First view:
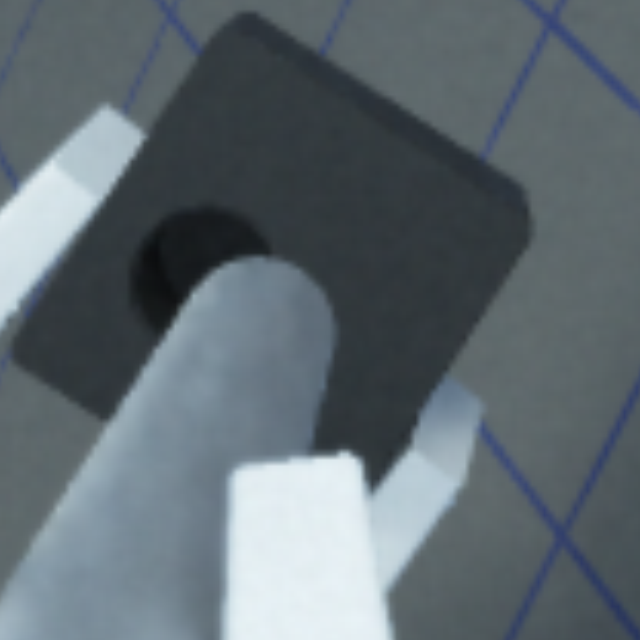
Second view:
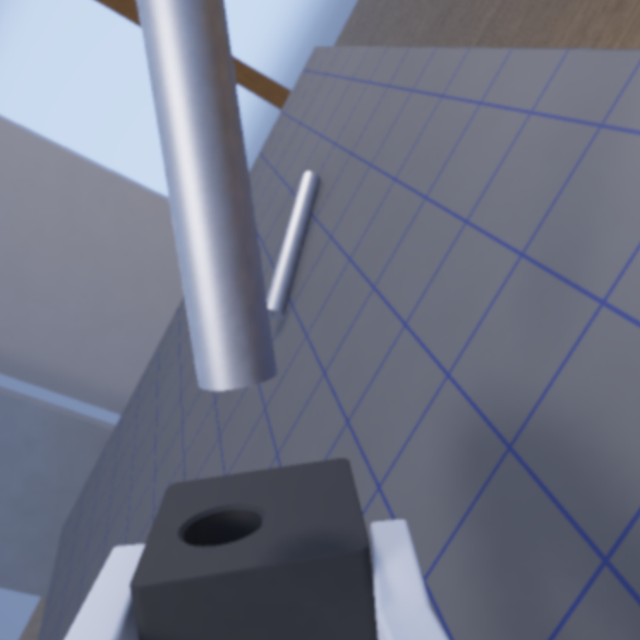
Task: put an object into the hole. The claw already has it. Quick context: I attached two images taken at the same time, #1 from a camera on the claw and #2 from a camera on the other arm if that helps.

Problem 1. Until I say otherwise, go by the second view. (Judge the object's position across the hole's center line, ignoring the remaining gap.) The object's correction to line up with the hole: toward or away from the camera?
Toward
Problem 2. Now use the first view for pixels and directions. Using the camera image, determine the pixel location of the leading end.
(257, 335)
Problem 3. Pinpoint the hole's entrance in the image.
(206, 283)
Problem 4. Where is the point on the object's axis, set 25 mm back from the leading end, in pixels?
(235, 388)
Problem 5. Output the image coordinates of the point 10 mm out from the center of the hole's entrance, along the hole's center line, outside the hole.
(196, 301)
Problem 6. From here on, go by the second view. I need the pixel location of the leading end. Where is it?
(238, 378)
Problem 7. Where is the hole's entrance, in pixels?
(222, 524)
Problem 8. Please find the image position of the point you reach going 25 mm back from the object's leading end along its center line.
(218, 243)
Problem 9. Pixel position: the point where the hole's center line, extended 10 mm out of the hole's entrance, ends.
(215, 473)
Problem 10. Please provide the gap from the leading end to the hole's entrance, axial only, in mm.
26
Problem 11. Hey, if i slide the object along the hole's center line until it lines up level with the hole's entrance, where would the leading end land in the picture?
(257, 509)
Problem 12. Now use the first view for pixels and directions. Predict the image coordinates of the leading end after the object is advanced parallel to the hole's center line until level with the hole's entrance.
(276, 285)
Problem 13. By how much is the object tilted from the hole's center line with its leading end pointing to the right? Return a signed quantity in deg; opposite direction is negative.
0
